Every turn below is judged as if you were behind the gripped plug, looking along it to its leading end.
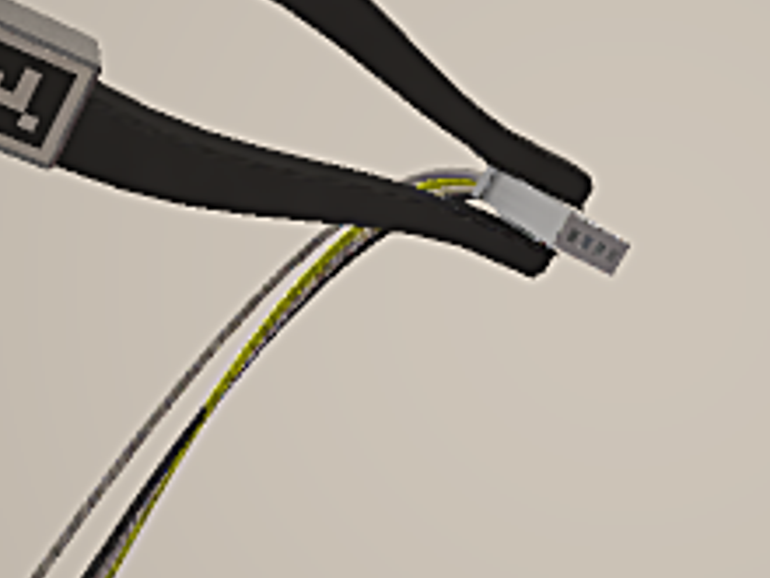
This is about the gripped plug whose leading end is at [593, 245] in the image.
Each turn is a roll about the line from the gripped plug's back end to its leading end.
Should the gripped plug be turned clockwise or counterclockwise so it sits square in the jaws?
Clockwise
